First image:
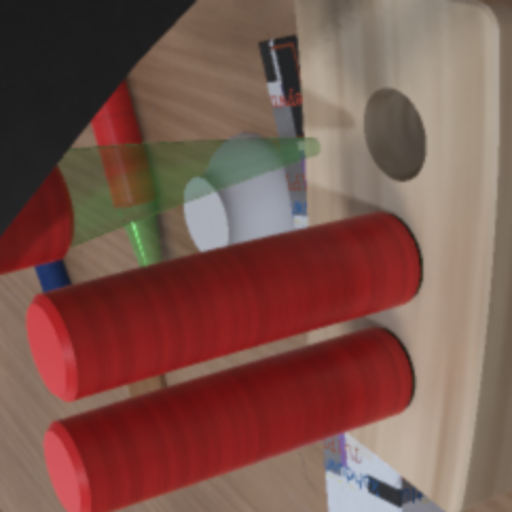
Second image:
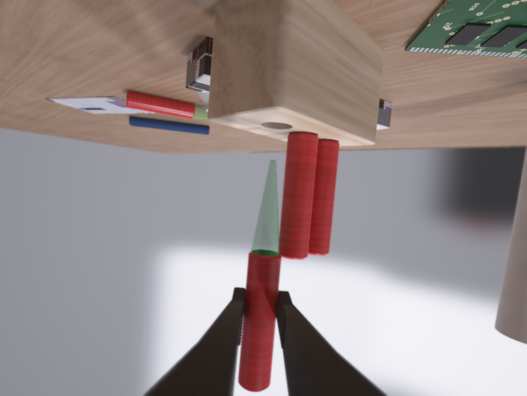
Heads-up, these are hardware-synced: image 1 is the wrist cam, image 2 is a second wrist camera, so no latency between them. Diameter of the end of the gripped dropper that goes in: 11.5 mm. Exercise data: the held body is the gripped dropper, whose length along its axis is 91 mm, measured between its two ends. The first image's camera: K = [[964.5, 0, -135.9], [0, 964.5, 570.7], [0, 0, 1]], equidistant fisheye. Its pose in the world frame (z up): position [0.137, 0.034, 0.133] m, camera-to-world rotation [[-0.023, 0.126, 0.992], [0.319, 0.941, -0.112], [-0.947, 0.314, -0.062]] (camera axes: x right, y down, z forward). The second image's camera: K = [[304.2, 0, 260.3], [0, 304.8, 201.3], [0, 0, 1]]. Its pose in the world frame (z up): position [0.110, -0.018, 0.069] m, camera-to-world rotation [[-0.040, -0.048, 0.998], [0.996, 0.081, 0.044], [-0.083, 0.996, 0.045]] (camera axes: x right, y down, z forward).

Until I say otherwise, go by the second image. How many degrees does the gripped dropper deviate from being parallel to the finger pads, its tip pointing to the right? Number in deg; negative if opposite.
0

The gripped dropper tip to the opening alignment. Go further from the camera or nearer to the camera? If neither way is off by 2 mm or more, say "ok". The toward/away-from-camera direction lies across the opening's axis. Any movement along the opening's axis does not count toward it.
ok
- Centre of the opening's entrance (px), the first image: (394, 134)
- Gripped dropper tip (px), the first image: (315, 146)
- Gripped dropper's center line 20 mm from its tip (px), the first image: (181, 171)
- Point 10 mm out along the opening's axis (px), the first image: (337, 144)
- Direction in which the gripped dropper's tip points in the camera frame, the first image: [0.95, -0.31, 0.06]
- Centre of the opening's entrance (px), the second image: (276, 125)
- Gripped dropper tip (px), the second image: (273, 160)
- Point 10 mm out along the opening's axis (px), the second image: (274, 151)
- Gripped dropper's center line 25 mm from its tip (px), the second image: (267, 223)
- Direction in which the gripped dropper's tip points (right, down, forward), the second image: [0.09, -1.00, -0.04]
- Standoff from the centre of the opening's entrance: 14 mm
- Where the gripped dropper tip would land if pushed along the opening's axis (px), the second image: (276, 125)
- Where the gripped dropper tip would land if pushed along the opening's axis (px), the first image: (393, 133)
